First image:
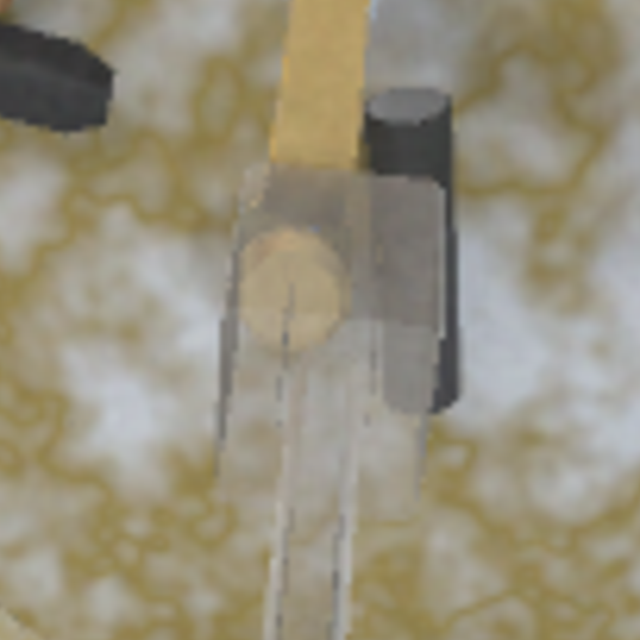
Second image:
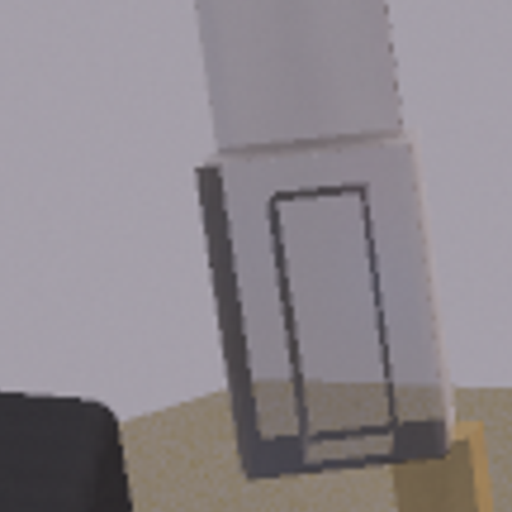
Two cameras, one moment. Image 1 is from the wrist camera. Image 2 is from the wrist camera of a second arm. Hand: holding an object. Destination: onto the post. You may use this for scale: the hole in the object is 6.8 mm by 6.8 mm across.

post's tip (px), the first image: [308, 183]
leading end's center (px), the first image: [336, 267]
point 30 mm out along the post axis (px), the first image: [285, 387]
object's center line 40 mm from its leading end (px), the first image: [311, 560]
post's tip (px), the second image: [436, 432]
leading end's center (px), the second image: [352, 447]
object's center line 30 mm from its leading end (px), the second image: [296, 44]
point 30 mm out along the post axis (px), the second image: [385, 36]
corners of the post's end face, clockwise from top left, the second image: [404, 426], [482, 420], [469, 438], [388, 445]
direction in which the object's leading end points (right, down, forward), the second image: [0.10, 0.96, 0.26]
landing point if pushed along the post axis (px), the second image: [353, 449]
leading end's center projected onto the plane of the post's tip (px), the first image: [336, 266]

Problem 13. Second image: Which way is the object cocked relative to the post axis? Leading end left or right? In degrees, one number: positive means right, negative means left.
0

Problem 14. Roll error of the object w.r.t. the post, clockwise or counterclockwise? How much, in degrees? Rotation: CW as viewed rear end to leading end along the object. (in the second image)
counterclockwise, 8 degrees

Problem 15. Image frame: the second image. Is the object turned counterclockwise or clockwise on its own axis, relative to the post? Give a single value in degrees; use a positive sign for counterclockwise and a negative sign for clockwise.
8

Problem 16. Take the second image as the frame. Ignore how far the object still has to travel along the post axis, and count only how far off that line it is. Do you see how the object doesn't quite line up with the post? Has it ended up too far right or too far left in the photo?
It's ended up too far left.

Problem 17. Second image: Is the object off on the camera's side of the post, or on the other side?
the camera's side

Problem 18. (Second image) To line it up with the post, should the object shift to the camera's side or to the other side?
the other side

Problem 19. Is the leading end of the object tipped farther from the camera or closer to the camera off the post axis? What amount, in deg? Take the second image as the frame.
0 degrees

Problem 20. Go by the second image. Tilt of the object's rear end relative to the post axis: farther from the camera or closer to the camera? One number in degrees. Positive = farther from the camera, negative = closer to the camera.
0
